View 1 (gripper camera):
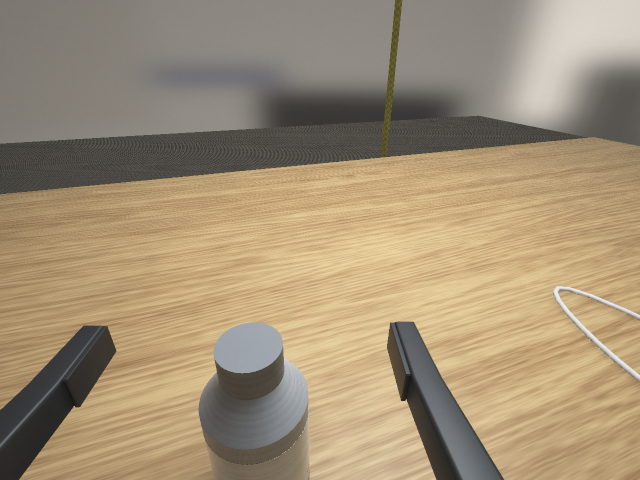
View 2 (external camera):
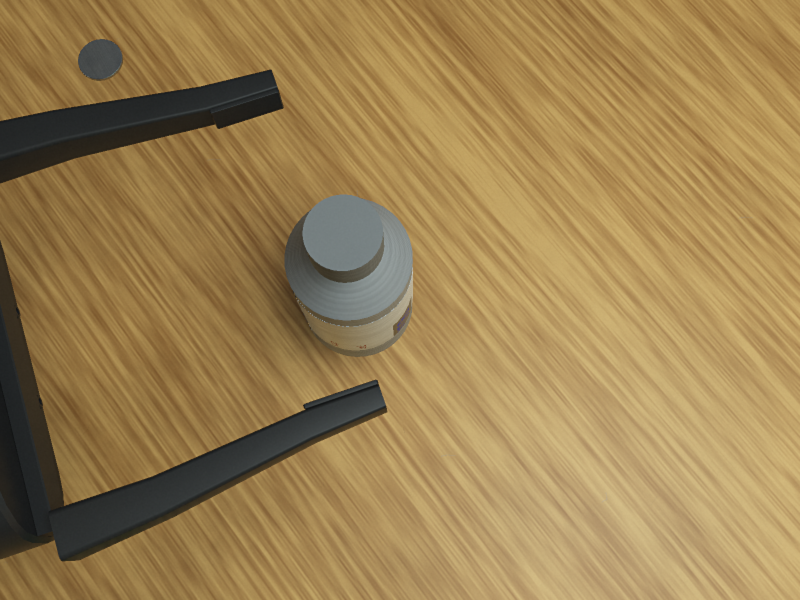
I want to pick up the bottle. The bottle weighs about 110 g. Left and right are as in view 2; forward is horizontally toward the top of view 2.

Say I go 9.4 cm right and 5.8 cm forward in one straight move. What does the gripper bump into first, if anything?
The bottle
